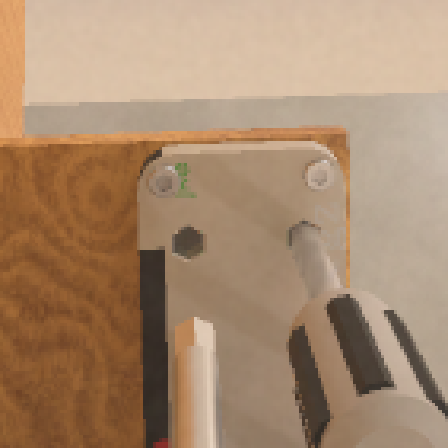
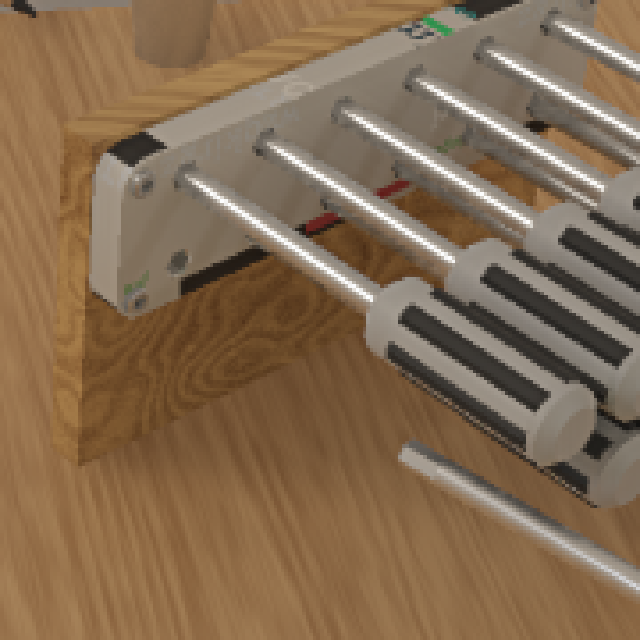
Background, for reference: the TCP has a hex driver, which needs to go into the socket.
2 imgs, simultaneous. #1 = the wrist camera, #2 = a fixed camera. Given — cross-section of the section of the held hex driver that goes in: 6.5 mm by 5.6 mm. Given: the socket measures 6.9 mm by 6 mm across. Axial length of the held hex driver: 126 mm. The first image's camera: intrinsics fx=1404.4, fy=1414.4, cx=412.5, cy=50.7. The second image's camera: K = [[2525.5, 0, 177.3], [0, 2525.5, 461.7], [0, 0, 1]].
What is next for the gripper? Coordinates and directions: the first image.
Swing the hex driver's tail end 7° up in the image, pivoting on its tip. Shift the hex driver 7.4 mm down in the image. Then guide it straight in.
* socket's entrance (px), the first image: (188, 243)
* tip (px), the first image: (194, 335)
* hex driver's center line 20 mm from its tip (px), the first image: (196, 399)
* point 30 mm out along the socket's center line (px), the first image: (190, 285)
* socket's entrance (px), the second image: (178, 263)
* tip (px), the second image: (405, 451)
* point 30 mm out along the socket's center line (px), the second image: (266, 324)
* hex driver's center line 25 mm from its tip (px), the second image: (500, 506)
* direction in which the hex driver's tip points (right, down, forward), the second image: [-0.74, -0.46, 0.49]
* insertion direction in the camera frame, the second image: [-0.66, -0.50, 0.56]
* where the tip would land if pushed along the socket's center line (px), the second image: (154, 274)
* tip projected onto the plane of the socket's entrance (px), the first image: (186, 208)
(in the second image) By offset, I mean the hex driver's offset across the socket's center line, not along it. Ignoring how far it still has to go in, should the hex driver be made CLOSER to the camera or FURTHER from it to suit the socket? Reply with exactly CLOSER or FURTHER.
FURTHER
